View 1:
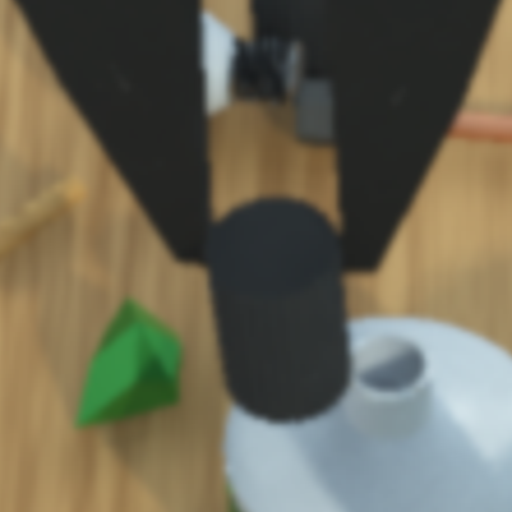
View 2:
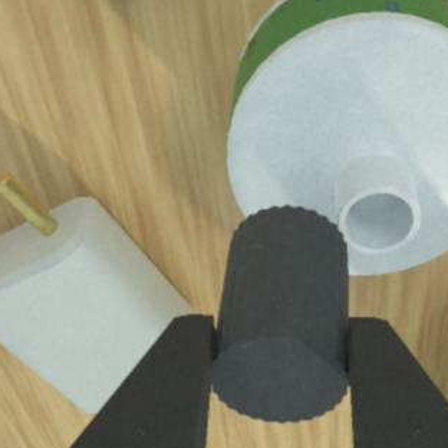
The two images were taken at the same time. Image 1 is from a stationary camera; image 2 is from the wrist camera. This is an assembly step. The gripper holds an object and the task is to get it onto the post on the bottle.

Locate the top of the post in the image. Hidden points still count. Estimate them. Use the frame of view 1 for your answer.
[388, 364]
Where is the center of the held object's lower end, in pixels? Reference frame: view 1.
[288, 373]
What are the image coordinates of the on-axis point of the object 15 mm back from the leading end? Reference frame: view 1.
[279, 308]
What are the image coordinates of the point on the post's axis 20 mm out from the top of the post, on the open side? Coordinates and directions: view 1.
[387, 272]
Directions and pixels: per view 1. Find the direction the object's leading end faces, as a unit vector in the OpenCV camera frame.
[0.06, 0.48, 0.88]
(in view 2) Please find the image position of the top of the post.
[379, 222]
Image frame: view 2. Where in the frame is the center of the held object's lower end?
[289, 252]
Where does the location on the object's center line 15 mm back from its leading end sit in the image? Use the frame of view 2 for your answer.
[284, 316]
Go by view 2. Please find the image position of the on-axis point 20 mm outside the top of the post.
[391, 302]
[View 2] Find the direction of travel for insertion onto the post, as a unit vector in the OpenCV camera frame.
[-0.03, -0.71, 0.70]
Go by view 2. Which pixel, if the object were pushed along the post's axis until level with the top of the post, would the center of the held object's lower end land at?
[289, 244]
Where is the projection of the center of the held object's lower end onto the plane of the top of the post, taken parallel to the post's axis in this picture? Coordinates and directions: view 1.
[289, 384]
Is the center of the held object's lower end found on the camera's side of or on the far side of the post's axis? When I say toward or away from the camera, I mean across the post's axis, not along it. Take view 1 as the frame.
Camera's side
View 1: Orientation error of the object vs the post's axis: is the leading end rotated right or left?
Right
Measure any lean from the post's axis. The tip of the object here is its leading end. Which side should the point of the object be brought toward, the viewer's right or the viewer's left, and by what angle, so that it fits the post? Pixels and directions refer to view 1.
The viewer's left, 3°
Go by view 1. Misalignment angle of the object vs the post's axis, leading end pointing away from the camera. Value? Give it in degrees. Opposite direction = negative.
2
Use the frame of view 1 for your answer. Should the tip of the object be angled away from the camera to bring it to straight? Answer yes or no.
no
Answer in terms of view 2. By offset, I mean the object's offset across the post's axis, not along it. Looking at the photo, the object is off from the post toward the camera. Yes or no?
No
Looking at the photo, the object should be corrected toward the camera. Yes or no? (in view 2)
Yes
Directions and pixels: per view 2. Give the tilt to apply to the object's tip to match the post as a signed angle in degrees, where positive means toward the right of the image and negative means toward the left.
-3°
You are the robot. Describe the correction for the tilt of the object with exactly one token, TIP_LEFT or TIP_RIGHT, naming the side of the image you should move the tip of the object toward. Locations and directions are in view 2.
TIP_LEFT
